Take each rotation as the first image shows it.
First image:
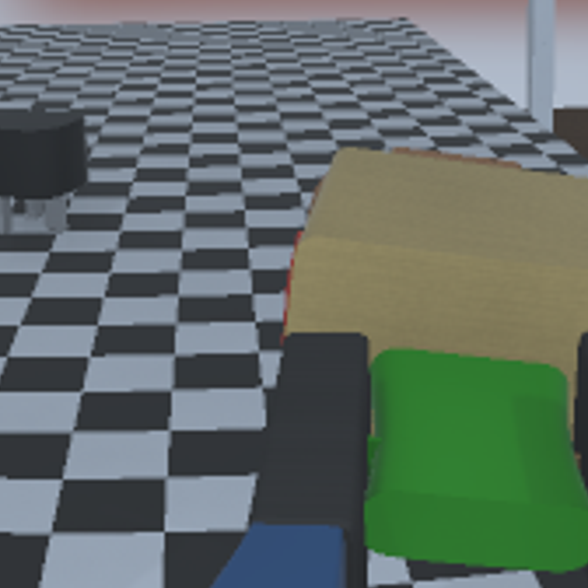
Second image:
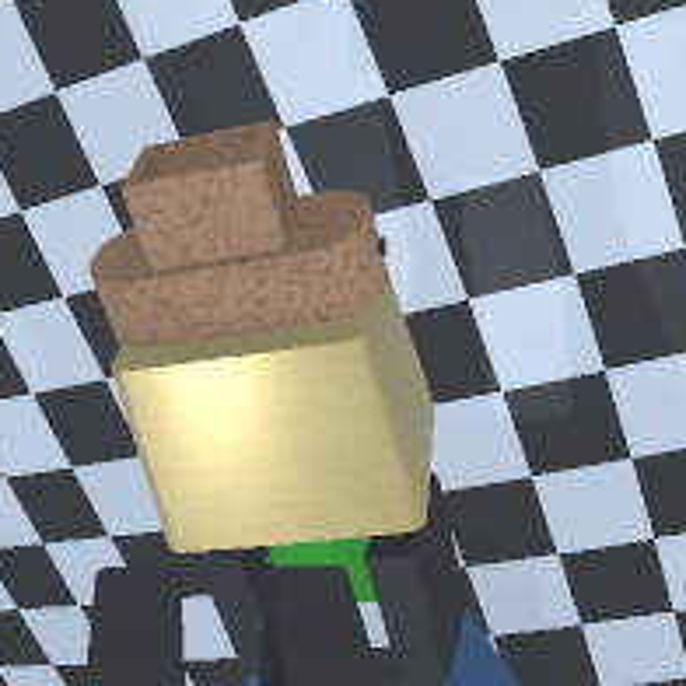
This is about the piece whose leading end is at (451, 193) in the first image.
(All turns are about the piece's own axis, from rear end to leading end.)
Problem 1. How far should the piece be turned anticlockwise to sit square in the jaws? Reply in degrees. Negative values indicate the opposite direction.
8.1

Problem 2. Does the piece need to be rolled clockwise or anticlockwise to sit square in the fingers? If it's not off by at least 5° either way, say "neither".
Anticlockwise

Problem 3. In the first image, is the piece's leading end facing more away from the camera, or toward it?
Away

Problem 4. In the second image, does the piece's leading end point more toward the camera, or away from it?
Toward
